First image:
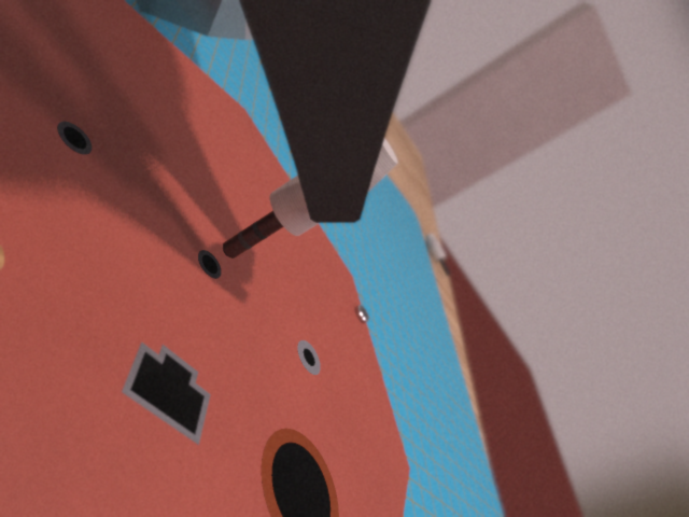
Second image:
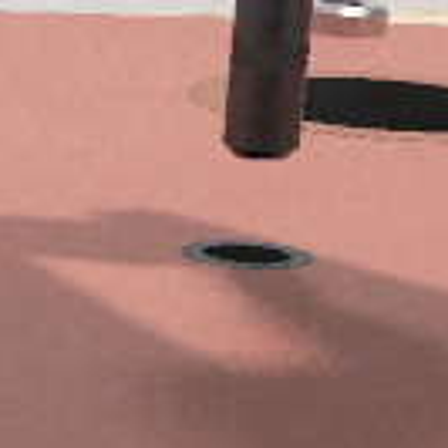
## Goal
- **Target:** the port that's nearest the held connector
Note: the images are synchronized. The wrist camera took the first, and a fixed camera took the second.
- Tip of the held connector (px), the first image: (227, 251)
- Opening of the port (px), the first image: (209, 264)
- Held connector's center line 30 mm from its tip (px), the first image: (361, 165)
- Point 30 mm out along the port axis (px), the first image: (339, 181)
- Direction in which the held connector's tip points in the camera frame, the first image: [-0.81, 0.46, 0.35]
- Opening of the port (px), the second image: (247, 255)
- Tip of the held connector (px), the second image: (259, 155)
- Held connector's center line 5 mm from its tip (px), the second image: (270, 45)
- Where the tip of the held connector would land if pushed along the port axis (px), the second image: (250, 256)
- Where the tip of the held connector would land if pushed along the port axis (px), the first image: (208, 263)
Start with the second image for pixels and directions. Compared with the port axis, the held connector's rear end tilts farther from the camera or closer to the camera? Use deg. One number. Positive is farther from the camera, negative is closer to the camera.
0
